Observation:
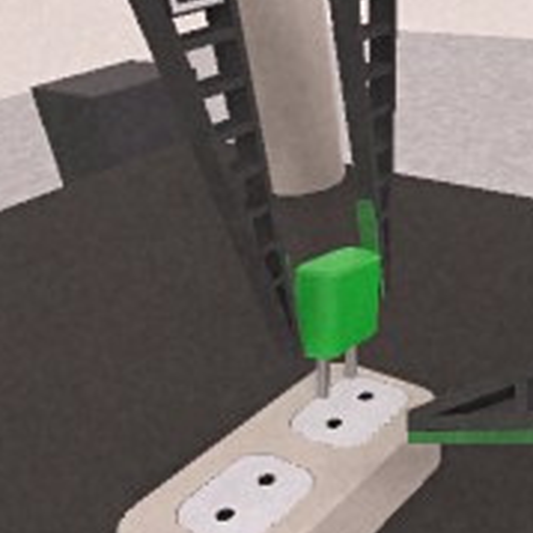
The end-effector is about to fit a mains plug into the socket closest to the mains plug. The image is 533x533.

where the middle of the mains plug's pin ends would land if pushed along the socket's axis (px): (342,422)
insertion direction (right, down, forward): [0.07, 0.81, 0.59]
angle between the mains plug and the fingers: 13.5°
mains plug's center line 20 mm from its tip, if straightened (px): (329,337)
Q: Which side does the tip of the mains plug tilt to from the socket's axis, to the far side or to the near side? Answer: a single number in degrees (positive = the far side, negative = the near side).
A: -9.5
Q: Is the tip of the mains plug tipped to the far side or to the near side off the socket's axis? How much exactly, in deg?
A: 9.5° to the near side
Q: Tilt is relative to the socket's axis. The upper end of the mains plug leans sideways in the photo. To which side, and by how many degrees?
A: Right, 8.7°
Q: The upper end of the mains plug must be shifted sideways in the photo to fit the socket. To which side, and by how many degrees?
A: Left, 8.7°
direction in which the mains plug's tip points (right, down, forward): [-0.06, 0.90, 0.43]
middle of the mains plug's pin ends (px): (337,387)
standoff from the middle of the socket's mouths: 15.3 mm
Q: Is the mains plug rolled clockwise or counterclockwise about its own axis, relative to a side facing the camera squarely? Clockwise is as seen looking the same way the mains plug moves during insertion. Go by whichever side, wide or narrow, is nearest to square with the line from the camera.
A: clockwise
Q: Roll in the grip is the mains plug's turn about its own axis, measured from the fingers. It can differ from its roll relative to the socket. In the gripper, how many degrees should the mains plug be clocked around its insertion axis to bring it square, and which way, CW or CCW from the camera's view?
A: 9.6° CW
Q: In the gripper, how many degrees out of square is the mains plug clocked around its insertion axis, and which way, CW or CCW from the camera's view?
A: 9.6° CCW
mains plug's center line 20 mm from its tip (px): (338,332)
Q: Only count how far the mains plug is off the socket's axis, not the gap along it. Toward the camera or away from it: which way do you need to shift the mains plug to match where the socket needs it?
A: Away
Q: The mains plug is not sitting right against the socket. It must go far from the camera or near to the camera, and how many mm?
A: Far from the camera, by 7.0 mm.
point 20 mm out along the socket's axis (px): (343,363)
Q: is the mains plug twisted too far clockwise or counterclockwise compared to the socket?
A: counterclockwise
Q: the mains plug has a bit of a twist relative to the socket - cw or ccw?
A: ccw
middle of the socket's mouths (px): (350,409)
